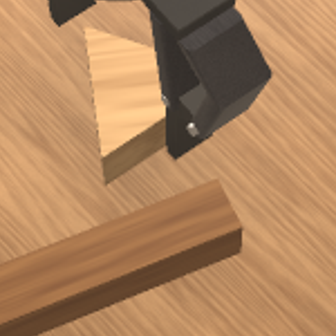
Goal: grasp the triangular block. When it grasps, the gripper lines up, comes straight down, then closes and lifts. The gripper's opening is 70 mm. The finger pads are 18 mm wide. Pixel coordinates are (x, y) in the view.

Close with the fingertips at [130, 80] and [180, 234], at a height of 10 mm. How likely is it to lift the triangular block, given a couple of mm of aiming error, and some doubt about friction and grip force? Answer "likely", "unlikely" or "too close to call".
unlikely
